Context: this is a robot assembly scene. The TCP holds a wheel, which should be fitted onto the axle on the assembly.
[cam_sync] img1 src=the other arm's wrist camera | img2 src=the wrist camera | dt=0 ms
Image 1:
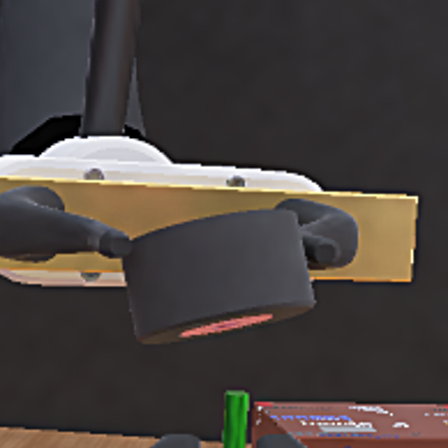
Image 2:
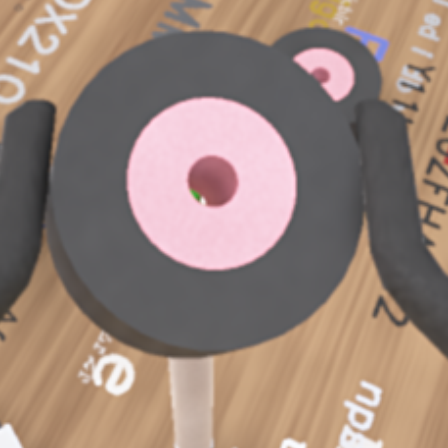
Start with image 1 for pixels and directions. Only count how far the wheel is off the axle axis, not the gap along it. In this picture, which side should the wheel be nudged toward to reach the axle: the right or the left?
It should be nudged toward the right.
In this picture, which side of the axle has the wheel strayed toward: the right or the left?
It has strayed toward the left.
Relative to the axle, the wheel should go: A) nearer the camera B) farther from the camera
A
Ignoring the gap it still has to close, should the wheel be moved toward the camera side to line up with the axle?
Yes
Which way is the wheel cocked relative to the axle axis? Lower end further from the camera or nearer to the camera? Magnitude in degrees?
13° nearer
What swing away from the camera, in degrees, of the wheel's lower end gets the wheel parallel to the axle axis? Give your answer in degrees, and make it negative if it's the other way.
13
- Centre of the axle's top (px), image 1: (237, 393)
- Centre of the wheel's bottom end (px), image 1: (226, 325)
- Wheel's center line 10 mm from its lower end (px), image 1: (216, 276)
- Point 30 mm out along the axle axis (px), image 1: (246, 235)
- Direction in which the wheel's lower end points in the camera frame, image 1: [0.20, 0.97, -0.10]
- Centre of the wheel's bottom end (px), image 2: (184, 211)
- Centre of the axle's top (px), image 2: (185, 188)
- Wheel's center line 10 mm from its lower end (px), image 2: (198, 196)
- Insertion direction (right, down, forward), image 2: [0.00, 0.63, 0.78]
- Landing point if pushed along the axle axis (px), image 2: (186, 250)
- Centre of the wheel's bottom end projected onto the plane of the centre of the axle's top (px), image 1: (223, 383)
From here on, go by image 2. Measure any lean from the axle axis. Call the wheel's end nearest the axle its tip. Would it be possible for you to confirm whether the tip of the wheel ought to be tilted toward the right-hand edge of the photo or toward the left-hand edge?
It ought to be tilted toward the right-hand edge.
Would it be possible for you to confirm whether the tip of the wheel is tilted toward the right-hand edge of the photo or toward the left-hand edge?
It is tilted toward the left-hand edge.
